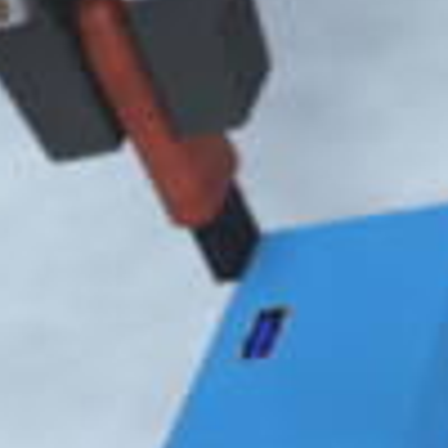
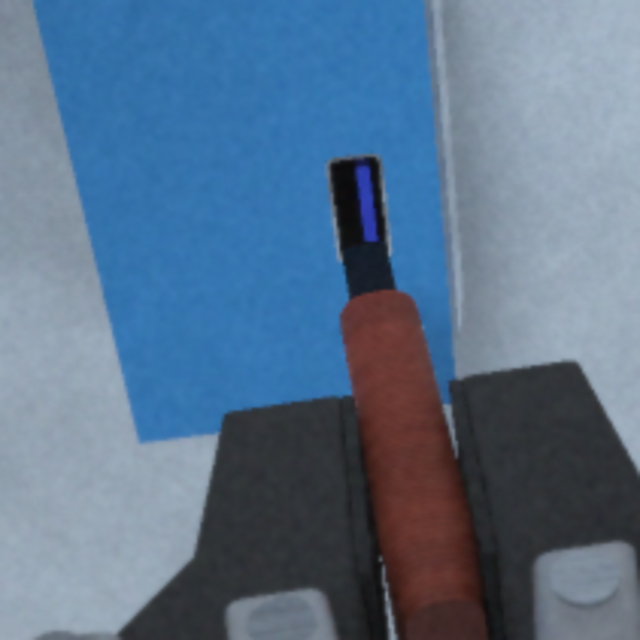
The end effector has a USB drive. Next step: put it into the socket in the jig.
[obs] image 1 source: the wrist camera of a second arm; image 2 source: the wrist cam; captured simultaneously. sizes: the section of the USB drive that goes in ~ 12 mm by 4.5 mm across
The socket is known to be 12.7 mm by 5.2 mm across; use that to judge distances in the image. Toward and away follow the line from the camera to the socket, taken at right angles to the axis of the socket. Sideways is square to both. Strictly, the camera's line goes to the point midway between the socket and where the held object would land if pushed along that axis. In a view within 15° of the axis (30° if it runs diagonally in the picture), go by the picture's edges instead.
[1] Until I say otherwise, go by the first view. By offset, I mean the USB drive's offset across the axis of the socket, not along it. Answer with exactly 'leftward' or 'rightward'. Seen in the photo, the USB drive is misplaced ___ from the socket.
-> rightward

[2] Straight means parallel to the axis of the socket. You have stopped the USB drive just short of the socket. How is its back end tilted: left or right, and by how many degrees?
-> Left, 2°

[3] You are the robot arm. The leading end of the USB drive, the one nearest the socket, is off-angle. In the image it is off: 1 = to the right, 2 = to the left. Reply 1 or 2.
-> 1

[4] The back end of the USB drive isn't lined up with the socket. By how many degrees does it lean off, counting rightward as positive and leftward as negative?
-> -2°

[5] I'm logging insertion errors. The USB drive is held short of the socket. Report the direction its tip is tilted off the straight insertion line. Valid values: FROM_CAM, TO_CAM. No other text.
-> TO_CAM

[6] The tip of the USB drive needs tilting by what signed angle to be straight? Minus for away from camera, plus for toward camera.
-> -3°

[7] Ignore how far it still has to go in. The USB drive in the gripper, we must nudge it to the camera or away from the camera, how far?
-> To the camera, 2.3 mm.

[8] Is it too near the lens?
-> No

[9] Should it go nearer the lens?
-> Yes
